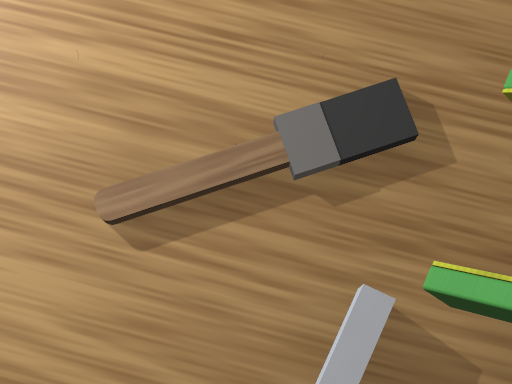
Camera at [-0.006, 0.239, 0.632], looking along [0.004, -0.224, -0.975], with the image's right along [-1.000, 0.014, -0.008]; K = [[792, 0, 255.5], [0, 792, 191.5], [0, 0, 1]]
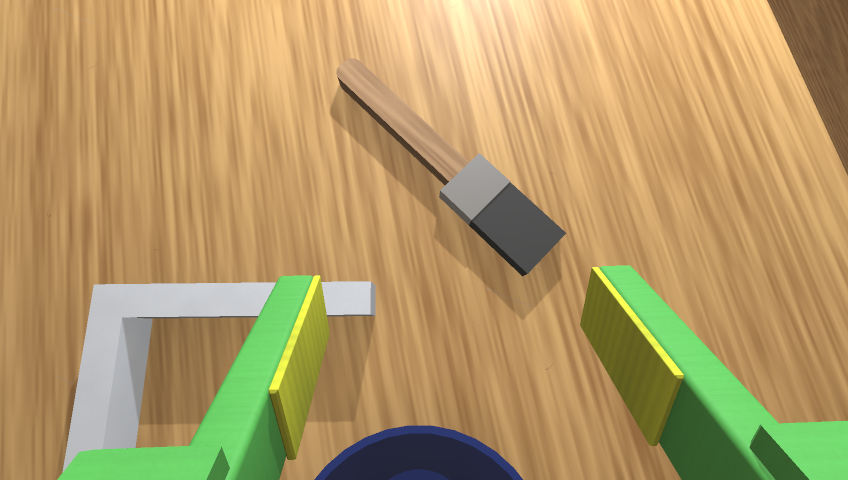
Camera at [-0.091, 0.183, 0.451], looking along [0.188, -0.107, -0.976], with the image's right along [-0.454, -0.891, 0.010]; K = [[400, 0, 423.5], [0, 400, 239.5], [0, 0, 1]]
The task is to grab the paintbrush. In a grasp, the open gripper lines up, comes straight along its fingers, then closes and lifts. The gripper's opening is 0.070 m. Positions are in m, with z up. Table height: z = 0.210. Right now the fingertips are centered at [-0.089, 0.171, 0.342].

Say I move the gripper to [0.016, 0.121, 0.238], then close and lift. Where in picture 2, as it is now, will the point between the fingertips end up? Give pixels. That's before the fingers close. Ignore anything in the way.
[432, 111]

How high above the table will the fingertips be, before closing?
0.028 m

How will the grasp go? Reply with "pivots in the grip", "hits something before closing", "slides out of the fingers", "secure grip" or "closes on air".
closes on air

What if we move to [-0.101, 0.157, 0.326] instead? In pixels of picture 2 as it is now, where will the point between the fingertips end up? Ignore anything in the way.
[510, 317]

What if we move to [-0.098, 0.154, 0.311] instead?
[504, 307]

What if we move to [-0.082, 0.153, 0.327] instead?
[492, 256]

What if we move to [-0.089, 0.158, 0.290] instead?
[473, 294]
